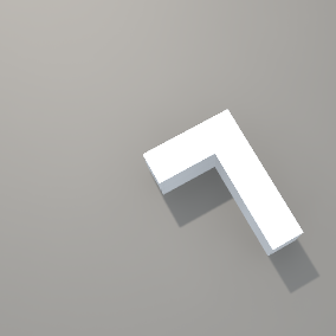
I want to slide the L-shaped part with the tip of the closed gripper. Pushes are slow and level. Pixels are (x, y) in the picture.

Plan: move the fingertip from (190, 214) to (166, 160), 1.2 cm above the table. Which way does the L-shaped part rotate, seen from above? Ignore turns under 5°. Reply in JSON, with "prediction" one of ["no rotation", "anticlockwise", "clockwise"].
{"prediction": "clockwise"}
